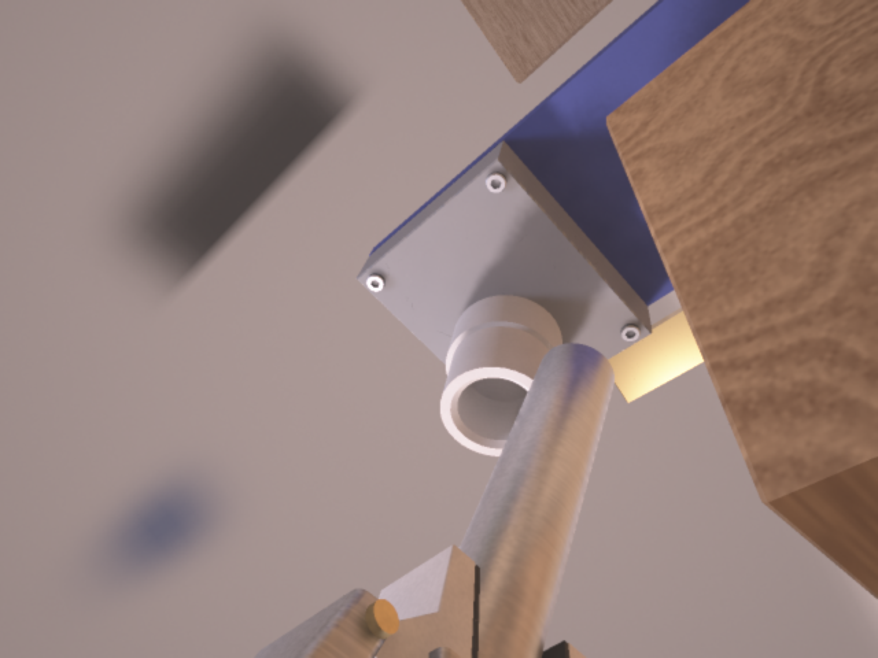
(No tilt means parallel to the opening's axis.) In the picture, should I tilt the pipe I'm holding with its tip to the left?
Yes
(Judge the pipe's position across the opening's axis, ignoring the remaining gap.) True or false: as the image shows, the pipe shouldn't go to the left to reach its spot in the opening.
False
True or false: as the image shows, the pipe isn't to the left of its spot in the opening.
True
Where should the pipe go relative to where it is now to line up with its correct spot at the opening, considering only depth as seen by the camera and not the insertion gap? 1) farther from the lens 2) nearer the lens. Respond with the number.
1
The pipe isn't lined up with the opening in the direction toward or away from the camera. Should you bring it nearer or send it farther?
Farther
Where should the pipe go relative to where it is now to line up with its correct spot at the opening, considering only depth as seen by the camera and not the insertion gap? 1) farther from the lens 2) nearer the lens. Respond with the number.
1
